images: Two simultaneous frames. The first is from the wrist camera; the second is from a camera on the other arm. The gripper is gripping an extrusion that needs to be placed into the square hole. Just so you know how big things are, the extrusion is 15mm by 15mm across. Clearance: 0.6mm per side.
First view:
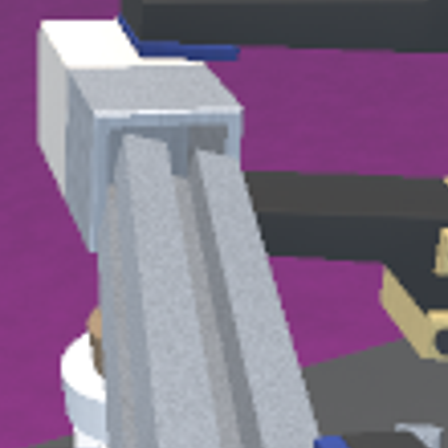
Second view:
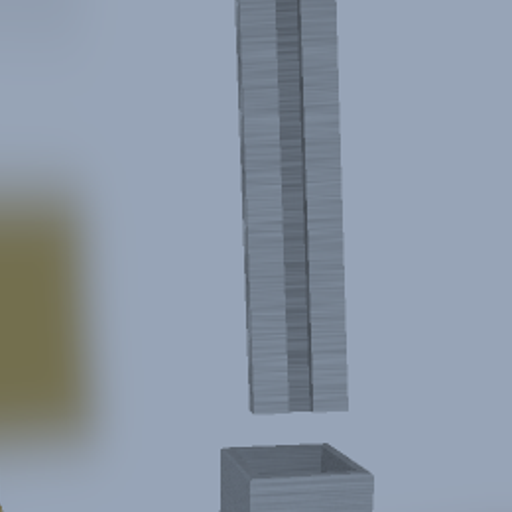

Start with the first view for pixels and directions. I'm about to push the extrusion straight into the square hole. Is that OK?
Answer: No. Tilt the extrusion's tail end 10° to the right, pivoting on its tip. Twist it 12° anticlockwise, as seen from its tail end. Shift the extrusion 1.9 mm to the right and 0.9 mm toward the bottom of the picture. Then slide it straight in.
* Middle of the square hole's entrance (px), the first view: (166, 182)
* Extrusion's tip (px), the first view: (166, 198)
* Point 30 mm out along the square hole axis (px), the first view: (224, 272)
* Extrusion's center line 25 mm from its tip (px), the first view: (180, 280)
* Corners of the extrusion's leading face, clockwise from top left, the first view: (124, 133), (237, 158), (207, 261), (97, 237)
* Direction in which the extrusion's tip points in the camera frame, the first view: [0.06, -0.31, 0.95]
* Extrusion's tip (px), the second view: (296, 410)
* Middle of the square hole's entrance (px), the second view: (293, 459)
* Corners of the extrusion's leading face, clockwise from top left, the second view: (249, 410), (333, 407), (348, 411), (254, 414)
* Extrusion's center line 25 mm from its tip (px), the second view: (291, 262)
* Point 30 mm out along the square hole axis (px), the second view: (299, 280)
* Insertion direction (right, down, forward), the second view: [0.00, 0.98, 0.21]
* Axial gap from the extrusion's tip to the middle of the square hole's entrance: 8.0 mm
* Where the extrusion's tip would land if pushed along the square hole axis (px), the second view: (294, 456)
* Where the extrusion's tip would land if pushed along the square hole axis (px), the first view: (153, 176)
